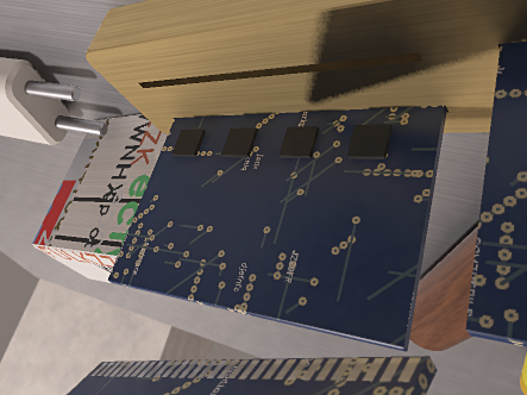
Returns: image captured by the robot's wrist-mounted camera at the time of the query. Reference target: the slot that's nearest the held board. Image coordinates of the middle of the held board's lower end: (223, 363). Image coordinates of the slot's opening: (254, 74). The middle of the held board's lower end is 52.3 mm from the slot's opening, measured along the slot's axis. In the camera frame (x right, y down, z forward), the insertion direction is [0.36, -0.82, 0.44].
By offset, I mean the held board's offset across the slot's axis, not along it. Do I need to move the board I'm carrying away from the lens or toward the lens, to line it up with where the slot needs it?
I need to move it away from the lens.

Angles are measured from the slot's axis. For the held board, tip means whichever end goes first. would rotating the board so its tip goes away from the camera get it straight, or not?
no

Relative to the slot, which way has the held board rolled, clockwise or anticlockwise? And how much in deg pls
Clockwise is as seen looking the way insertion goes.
18.8° anticlockwise

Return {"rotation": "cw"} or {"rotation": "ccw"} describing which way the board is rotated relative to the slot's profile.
{"rotation": "ccw"}

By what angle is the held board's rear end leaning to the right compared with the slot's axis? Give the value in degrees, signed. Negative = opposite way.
-21.3

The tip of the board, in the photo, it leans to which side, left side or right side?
right
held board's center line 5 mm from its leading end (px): (201, 388)
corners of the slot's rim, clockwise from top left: (139, 82), (415, 53), (420, 61), (144, 88)
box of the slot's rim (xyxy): [139, 53, 420, 88]
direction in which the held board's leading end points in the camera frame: [0.64, -0.35, 0.68]
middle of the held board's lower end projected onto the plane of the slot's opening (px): (313, 64)
